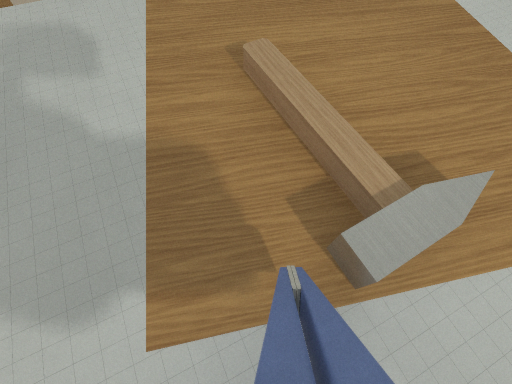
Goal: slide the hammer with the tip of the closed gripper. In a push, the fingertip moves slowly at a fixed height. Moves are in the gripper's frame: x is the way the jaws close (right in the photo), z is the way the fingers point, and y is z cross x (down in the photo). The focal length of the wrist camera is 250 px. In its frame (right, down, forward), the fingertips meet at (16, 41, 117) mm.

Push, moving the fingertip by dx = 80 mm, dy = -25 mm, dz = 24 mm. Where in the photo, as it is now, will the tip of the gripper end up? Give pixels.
(431, 210)

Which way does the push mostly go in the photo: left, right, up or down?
right

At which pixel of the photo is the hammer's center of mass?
(393, 213)

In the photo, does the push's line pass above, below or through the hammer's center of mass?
Below it

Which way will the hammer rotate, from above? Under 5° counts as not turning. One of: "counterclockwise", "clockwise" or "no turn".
counterclockwise
